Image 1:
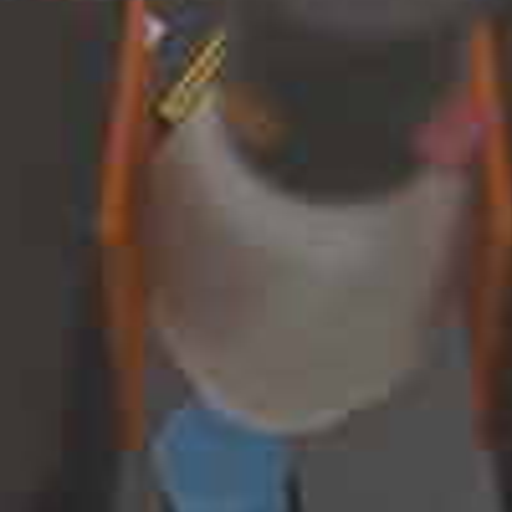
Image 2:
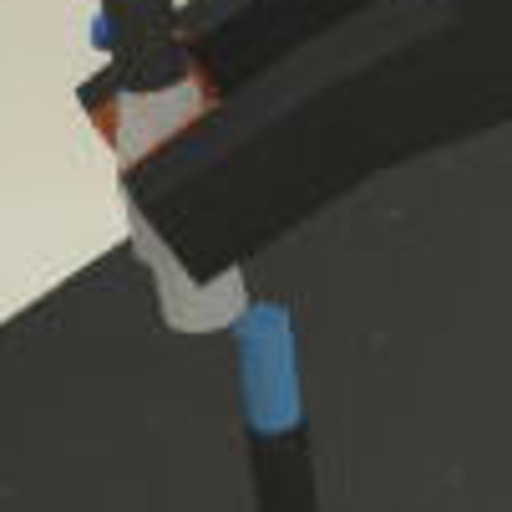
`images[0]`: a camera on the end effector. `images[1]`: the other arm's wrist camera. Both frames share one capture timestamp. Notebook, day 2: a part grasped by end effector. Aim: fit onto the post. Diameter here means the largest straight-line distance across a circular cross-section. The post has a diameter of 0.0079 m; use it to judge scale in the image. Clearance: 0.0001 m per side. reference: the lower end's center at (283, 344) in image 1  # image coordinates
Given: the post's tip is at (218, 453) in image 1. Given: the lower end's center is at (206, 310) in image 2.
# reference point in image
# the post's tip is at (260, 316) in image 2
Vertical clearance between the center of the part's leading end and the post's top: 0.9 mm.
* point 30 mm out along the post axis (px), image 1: (188, 333)
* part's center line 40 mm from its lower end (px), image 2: (150, 59)
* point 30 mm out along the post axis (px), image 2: (235, 136)
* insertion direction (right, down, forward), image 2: [0.11, 0.78, 0.61]
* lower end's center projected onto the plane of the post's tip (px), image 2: (207, 315)
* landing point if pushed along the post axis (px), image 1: (283, 348)
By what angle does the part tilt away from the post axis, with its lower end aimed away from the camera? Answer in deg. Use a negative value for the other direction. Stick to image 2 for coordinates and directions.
-3.5
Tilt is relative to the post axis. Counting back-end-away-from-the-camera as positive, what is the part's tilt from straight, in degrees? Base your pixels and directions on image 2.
3.5 degrees
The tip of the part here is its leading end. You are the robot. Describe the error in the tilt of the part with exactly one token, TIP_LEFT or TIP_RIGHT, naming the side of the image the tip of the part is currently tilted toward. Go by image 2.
TIP_RIGHT
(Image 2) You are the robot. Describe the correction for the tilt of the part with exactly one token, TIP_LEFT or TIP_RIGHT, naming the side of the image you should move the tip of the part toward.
TIP_LEFT
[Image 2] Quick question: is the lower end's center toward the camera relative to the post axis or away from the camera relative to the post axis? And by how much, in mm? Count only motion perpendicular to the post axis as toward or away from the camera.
away, 2 mm
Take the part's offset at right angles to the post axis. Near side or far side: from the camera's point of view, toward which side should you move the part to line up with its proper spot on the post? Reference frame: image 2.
Near side
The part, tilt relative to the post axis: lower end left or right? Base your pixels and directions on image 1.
left
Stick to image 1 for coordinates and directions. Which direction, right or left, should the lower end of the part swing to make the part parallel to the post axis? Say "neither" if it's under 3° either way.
right
